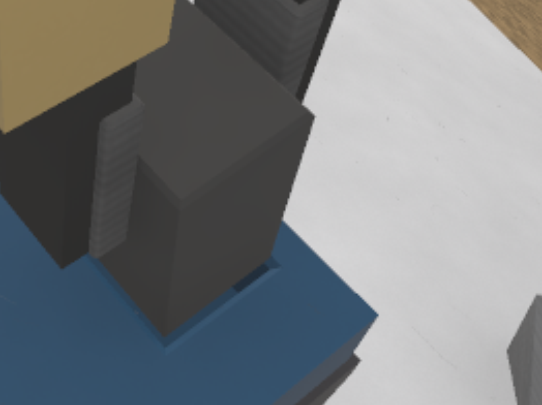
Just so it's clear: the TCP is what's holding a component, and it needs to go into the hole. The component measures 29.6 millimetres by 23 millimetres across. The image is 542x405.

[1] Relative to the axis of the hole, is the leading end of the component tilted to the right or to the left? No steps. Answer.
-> right

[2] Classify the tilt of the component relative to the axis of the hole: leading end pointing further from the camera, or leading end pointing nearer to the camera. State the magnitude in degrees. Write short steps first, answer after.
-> If it were straight, the component would be seen about 31° from end-on
It's seen about 27° from end-on
Its rear end leans 31 - 27 = 4° nearer to the camera, so its leading end points further from the camera
So: further, 4 deg

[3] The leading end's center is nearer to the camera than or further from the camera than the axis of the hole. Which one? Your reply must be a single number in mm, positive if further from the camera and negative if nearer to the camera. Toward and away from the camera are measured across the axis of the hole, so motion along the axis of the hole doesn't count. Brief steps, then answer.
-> Leading end at (160, 234), hole at (160, 239)
Gap along the axis ≈ 1.0 mm
Pushed straight in, it lands at (159, 237)
Its miss has a component of 1.0 px further from the camera
Scale that way ≈ 5.03 px/mm
Offset = 1.0 / 5.03 = 0.2 mm
So: 0.2
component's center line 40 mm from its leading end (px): (172, 100)
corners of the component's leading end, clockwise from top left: (62, 211), (157, 148), (262, 259), (164, 333)
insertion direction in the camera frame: [-0.05, 0.60, 0.80]
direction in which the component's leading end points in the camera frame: [0.01, 0.56, 0.83]
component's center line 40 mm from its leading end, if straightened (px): (191, 88)
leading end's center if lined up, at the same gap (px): (161, 236)
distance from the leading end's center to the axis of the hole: 0.3 mm
